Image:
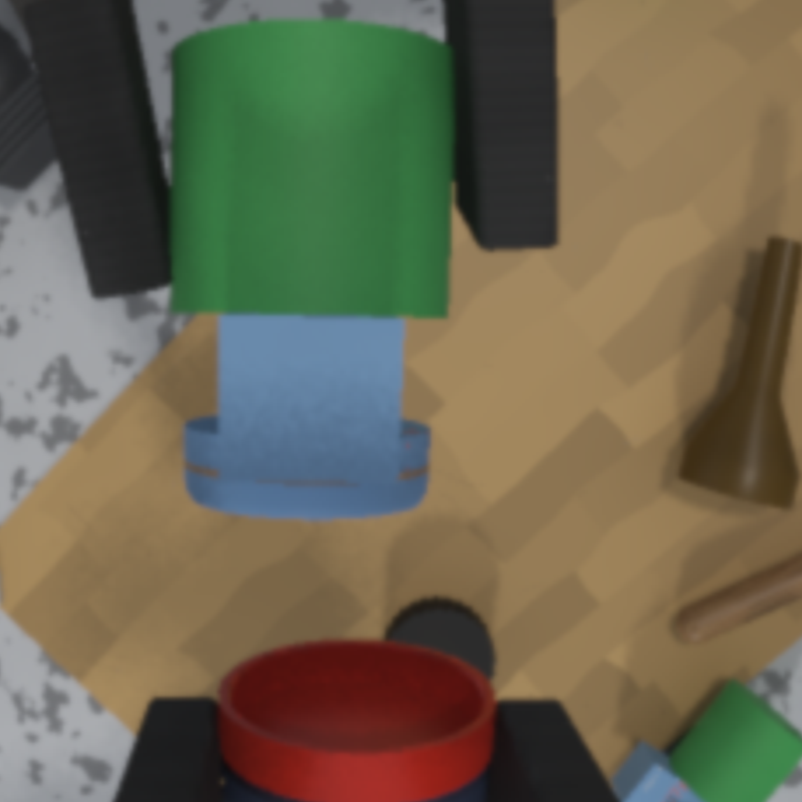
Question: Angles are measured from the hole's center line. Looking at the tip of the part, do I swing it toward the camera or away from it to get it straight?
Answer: Away
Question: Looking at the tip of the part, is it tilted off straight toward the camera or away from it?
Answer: Toward
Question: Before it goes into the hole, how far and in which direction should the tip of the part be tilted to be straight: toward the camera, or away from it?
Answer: 3° away from the camera
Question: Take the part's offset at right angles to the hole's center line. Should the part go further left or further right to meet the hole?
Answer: right
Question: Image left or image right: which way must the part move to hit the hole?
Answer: Image right
